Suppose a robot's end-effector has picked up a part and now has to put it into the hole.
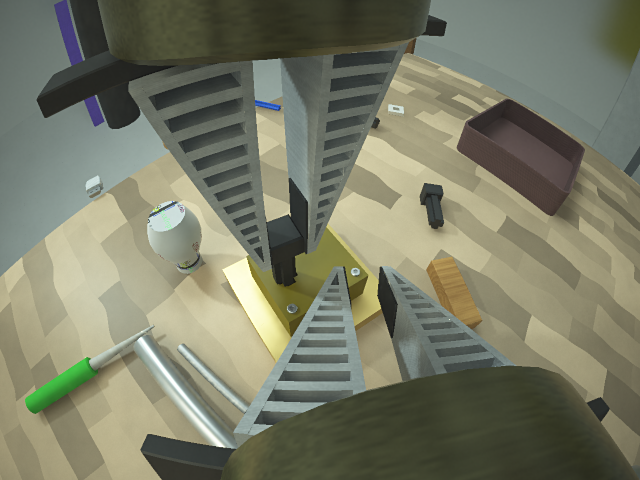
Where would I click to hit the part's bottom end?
(284, 277)
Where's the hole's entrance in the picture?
(286, 276)
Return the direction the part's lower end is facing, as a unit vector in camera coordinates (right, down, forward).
[-0.04, 0.61, 0.79]
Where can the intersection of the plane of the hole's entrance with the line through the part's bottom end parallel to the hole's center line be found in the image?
(284, 277)
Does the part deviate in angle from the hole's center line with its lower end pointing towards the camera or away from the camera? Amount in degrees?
0°
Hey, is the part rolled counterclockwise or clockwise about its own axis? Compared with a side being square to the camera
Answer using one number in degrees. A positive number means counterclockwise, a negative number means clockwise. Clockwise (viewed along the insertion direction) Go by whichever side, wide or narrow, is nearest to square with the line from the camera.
19
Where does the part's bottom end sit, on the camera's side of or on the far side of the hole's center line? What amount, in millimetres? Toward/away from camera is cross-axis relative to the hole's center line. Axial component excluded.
Camera's side, 0.5 mm
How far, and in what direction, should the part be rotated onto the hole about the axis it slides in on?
6 degrees counterclockwise
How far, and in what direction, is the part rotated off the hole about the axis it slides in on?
6 degrees clockwise
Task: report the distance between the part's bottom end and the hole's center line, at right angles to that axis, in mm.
1.2 mm
